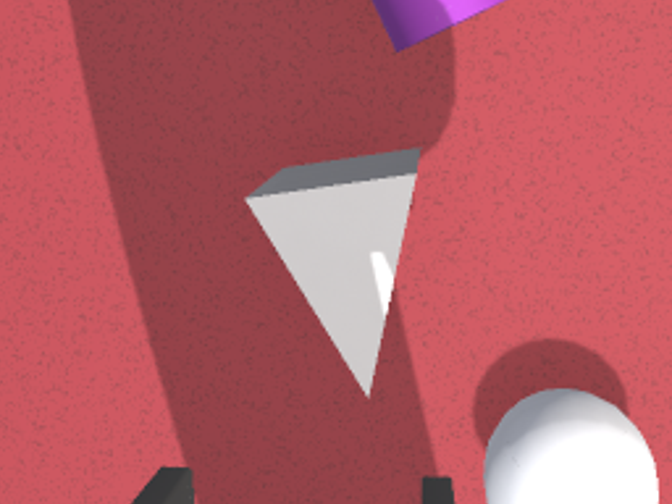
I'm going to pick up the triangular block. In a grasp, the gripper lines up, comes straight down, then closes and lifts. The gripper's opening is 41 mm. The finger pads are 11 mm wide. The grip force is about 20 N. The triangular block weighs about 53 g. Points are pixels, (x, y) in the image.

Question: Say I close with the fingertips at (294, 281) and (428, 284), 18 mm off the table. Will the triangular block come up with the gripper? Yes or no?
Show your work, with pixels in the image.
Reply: Way in: clear.
The fingers overlap it by 26 mm from their tips.
Width at the pads: 22 mm
Once gripped, the pads press on it about 20° from head-on.
Weight: about 53 g
Center of mass: (353, 235), 16 mm horizontally from the middle of where it's gripped
The pads can hold that.
Answer: Yes
